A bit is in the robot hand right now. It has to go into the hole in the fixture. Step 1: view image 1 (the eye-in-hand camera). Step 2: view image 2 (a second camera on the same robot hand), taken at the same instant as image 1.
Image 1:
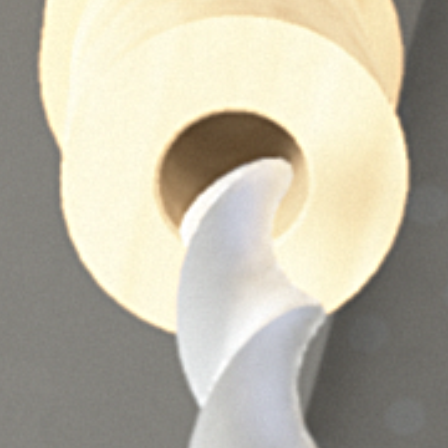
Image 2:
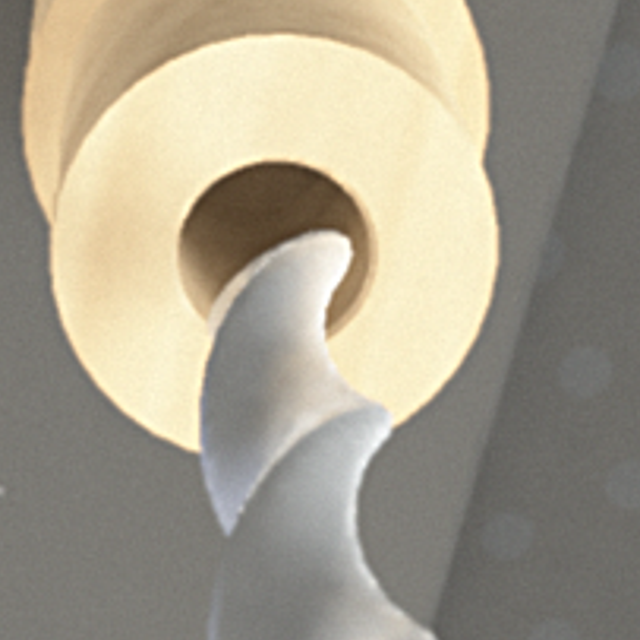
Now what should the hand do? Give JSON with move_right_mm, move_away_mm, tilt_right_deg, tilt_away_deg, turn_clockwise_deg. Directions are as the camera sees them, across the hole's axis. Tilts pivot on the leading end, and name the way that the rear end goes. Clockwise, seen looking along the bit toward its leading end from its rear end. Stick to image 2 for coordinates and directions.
{"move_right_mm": 0.0, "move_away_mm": -0.2, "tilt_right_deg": 0, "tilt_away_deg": 0, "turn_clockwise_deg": 0}
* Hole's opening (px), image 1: x=234, y=184
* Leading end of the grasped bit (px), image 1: x=236, y=203
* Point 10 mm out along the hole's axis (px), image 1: x=242, y=254
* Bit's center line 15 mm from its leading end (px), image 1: x=250, y=317
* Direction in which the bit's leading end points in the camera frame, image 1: [0.00, -0.47, 0.88]
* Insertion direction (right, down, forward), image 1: [0.00, -0.47, 0.88]
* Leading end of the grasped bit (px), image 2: x=278, y=289
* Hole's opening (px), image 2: x=273, y=257
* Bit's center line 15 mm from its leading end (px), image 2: x=295, y=428
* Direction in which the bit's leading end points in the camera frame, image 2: [0.00, -0.48, 0.88]
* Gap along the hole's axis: 3.4 mm
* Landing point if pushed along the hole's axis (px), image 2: x=274, y=262
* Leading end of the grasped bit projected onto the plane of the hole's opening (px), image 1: x=233, y=180
